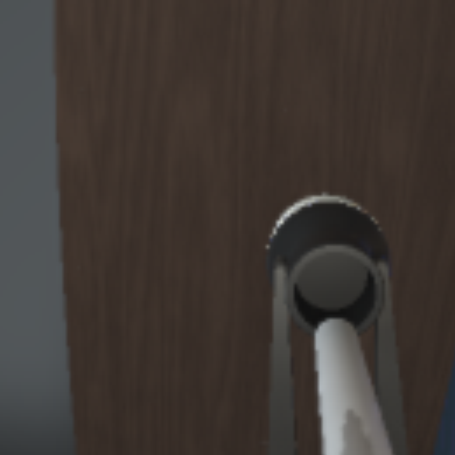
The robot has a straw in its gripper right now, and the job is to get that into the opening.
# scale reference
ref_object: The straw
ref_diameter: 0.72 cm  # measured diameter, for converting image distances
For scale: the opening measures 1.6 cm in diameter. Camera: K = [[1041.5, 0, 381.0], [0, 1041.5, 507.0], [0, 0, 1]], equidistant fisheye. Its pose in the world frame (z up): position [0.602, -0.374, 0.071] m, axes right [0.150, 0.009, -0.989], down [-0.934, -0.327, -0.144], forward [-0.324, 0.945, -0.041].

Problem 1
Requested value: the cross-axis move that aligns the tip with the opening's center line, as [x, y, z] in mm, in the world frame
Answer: [4.7, 0.0, 0.1]
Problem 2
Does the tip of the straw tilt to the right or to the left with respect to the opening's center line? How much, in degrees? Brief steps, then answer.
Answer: Tip at [336, 338]
50 mm back along its center line: [349, 410]
If it were straight, that would be at [348, 411]
The difference has a component of 1.3 px to the right
At about 8.0 px/mm, that's 1.3 / 8.0 = 0.2 mm
Its back end leans asin(0.2 / 50) = 0° that way
Final answer: 0°
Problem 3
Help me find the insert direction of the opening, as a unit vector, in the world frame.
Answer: [0.00, 1.00, 0.08]
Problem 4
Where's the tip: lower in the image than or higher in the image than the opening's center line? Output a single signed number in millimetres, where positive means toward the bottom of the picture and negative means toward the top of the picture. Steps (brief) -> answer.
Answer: Tip at [336, 338], opening at [335, 292]
Gap along the axis ≈ 23.6 mm
Pushed straight in, it lands at [332, 316]
Its miss has a component of 23.7 px toward the bottom of the picture
Scale that way ≈ 5.1 px/mm
Offset = 23.7 / 5.1 = 4.6 mm
Final answer: 4.6
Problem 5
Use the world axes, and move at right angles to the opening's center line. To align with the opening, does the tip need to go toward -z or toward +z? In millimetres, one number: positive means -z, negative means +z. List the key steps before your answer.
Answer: Move to the right ≈ 0.6 mm, along [0.15, 0.08, -0.99]
Move toward the bottom of the picture ≈ -4.6 mm, along [-0.99, 0.01, -0.15]
z: 0.6 × -0.99 + -4.6 × -0.15 = 0.1 mm
Final answer: -0.1
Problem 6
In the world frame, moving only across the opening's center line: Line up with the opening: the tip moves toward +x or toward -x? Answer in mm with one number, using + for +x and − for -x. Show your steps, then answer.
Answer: Move to the right ≈ 0.6 mm, along [0.15, 0.08, -0.99]
Move toward the bottom of the picture ≈ -4.6 mm, along [-0.99, 0.01, -0.15]
x: 0.6 × 0.15 + -4.6 × -0.99 = 4.6 mm
Final answer: 4.6
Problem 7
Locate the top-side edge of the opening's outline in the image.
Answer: [334, 251]
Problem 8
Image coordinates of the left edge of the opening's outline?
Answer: [293, 293]
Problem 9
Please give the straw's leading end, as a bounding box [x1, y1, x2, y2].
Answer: [315, 318, 356, 359]
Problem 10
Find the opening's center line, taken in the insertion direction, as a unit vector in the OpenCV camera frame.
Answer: [-0.07, -0.34, 0.94]
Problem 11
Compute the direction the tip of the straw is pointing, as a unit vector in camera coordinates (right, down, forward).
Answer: [-0.08, -0.34, 0.94]
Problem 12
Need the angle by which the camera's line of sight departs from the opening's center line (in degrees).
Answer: 8°
